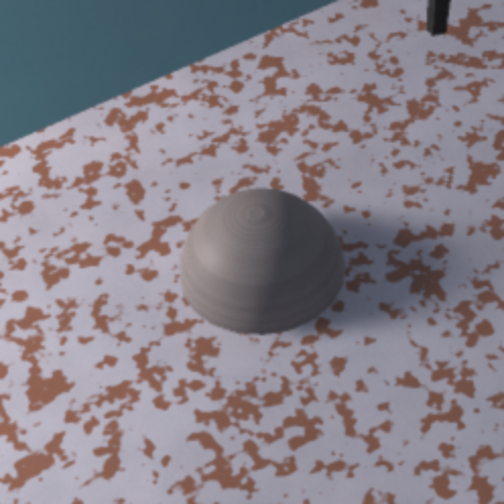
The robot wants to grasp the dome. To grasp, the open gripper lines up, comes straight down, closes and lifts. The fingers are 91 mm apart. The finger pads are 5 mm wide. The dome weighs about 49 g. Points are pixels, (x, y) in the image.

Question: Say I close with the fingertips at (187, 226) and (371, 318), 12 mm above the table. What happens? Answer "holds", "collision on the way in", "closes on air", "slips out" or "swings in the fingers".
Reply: holds
